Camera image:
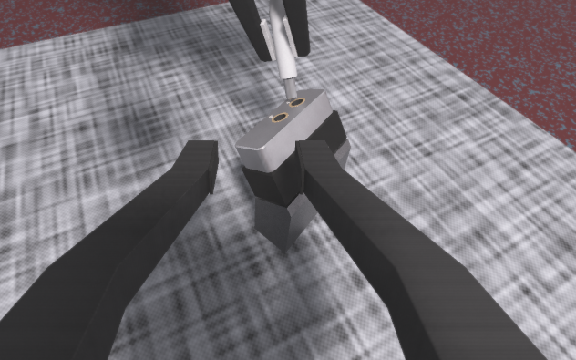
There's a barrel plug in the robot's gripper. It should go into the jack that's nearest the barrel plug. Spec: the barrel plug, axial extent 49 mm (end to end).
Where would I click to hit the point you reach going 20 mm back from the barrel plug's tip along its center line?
(285, 58)
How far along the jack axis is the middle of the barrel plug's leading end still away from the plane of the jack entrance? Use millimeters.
2 mm
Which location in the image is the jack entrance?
(297, 102)
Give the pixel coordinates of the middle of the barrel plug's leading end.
(292, 98)
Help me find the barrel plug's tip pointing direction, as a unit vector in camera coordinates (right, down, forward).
[0.18, 0.96, 0.20]
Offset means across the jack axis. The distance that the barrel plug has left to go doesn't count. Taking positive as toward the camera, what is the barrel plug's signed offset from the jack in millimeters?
-2 mm
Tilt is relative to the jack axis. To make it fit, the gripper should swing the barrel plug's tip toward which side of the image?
Right
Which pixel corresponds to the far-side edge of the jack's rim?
(296, 100)
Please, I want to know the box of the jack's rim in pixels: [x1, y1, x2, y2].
[291, 99, 303, 105]
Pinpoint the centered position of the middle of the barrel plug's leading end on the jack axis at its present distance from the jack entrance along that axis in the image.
(295, 98)
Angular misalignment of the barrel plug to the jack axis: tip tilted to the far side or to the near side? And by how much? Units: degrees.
8° to the near side
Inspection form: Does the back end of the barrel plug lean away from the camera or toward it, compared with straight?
The back end leans 8° away from the camera.
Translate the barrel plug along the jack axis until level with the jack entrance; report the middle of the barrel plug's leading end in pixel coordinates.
(293, 102)
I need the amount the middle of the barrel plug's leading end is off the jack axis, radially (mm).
3
